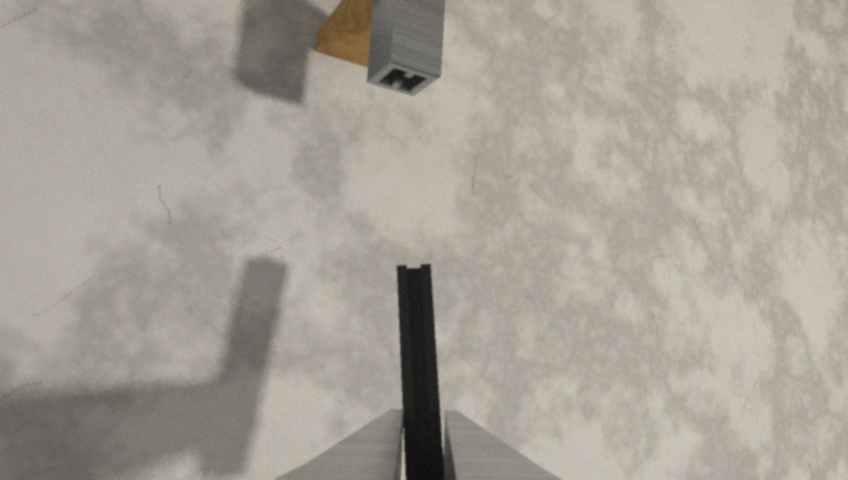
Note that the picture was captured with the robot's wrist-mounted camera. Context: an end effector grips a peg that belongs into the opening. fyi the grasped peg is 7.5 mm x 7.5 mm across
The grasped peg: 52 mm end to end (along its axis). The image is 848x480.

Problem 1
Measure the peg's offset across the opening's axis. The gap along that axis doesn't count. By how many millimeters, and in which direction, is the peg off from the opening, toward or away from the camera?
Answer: 1 mm away from the camera

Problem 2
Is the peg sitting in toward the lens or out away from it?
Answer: out

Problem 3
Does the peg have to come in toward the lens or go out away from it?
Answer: in

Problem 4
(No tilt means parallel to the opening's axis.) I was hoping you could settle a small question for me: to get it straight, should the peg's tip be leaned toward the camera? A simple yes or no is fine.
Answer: Yes

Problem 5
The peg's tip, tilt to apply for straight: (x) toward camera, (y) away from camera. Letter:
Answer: x

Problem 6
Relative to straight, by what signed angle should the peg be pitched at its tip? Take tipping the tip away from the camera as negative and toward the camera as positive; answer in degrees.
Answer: +12°

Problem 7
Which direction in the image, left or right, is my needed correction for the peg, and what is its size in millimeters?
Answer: Left, 5 mm

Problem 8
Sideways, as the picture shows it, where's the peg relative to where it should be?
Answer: Too far right

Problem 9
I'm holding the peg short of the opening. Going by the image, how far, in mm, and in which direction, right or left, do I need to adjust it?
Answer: 5 mm, left

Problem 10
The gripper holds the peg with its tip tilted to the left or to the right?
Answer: The tip is tilted to the left.

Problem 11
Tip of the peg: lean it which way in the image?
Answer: Right

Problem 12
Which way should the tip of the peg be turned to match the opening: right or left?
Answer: Right

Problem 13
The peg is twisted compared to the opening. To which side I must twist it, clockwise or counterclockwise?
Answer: Clockwise
